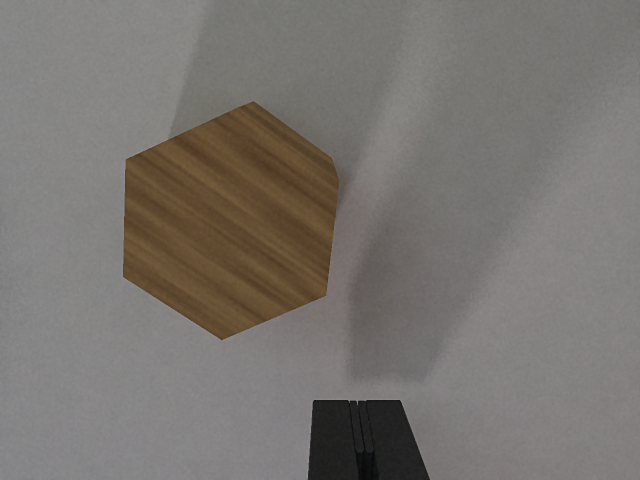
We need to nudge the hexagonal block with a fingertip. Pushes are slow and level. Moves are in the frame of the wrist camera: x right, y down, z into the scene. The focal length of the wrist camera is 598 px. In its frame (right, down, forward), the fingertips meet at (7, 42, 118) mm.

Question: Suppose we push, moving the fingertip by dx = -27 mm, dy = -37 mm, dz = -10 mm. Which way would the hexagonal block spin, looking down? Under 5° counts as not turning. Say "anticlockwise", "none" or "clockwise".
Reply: clockwise
